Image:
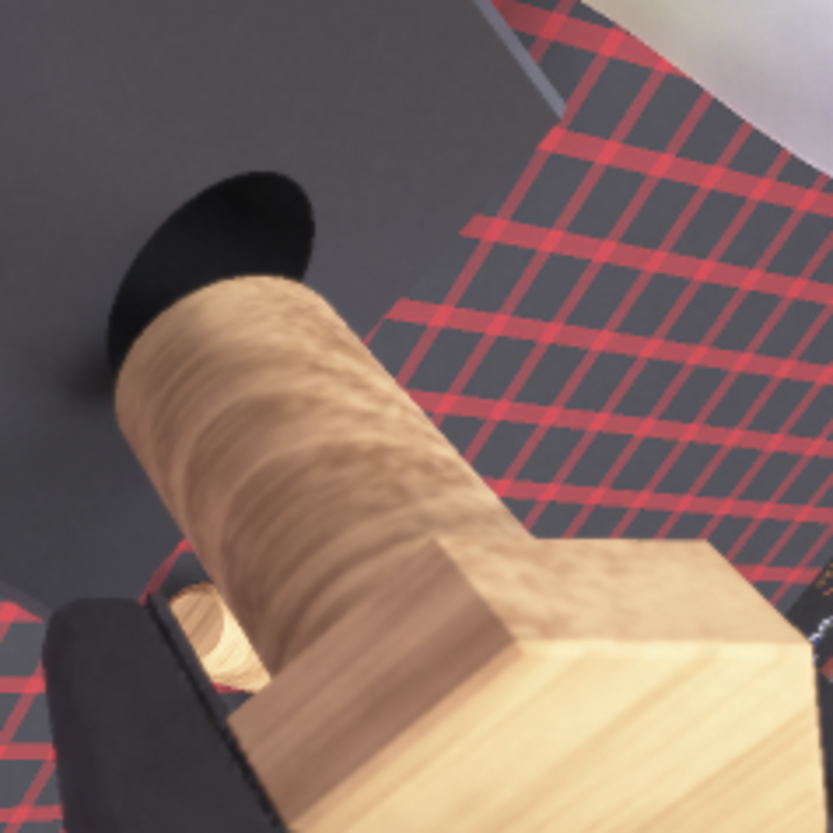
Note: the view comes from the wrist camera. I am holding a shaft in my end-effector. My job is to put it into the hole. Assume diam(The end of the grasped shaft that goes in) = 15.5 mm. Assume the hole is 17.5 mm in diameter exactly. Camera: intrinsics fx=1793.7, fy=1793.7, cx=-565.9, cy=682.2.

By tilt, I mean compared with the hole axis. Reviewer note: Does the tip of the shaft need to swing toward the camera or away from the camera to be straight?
The tip needs to swing 19° toward the camera.
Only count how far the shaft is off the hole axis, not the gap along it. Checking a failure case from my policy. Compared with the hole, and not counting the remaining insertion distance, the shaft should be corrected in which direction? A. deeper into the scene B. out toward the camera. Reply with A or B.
B
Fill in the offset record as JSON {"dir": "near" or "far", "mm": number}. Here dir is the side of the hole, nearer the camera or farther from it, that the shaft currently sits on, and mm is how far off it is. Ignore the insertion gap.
{"dir": "far", "mm": 1.8}
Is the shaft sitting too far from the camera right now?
Yes
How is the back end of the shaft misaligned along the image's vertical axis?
Tilted down
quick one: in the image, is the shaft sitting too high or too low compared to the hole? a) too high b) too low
b
